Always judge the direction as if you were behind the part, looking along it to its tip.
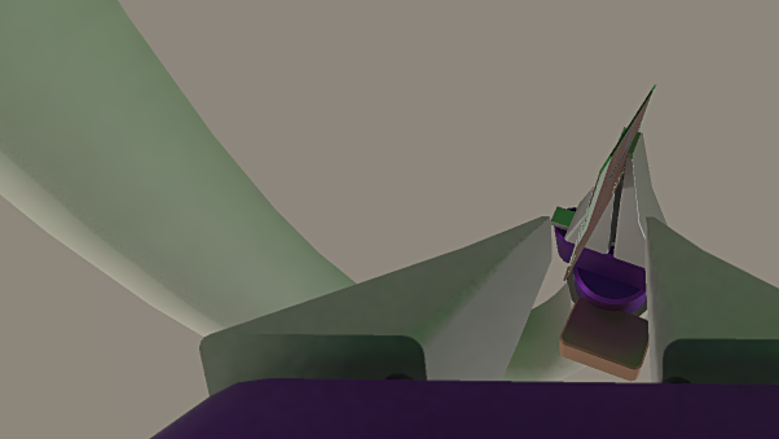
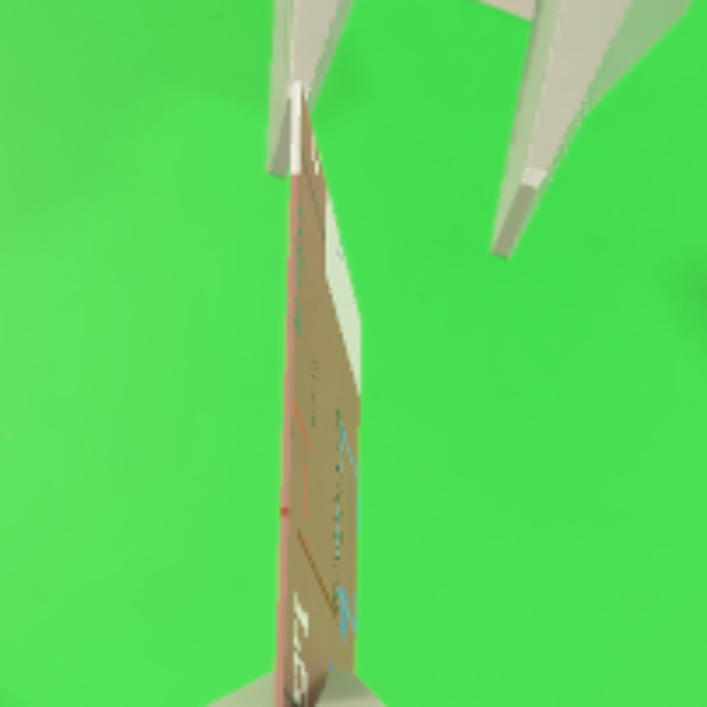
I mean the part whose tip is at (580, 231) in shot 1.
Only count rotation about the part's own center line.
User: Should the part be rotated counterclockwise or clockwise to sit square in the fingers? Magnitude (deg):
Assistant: clockwise, 5 degrees
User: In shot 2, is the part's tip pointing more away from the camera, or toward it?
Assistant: away
